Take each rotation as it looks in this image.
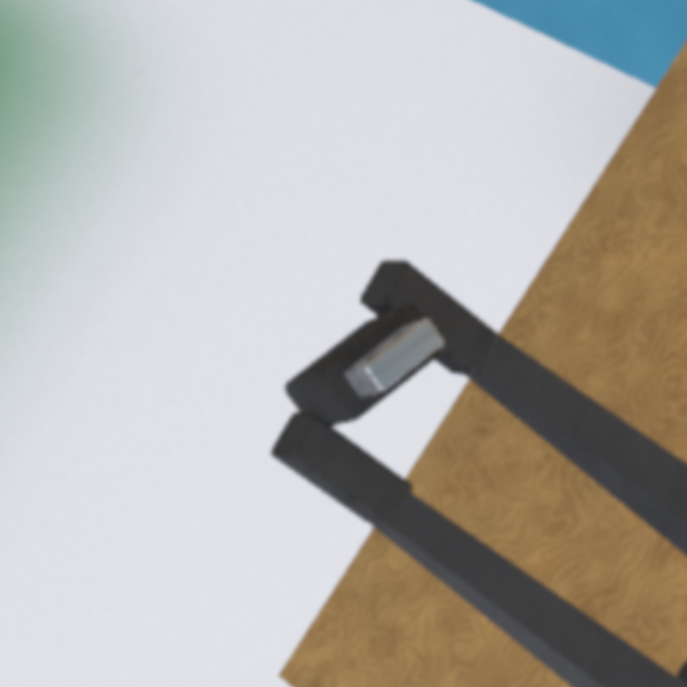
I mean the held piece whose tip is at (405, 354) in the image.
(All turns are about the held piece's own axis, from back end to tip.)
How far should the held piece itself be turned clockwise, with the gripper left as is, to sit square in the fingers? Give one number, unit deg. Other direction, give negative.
-22
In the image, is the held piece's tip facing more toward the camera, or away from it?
Toward
